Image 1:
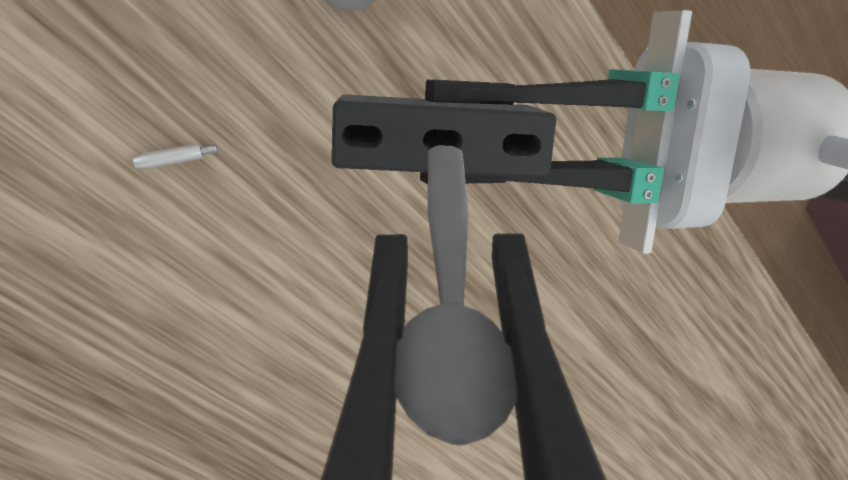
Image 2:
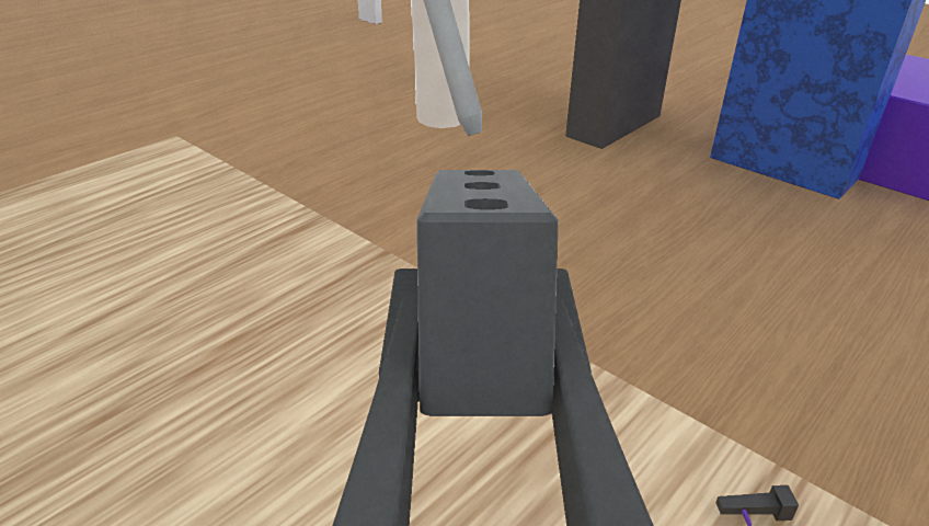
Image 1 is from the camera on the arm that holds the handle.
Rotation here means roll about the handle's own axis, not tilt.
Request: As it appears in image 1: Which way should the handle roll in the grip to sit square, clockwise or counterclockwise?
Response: Counterclockwise
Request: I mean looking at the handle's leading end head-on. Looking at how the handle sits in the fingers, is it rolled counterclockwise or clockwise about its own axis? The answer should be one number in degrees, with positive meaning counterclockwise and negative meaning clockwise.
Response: 4
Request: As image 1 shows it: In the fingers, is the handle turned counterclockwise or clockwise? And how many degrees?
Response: Clockwise, 4 deg
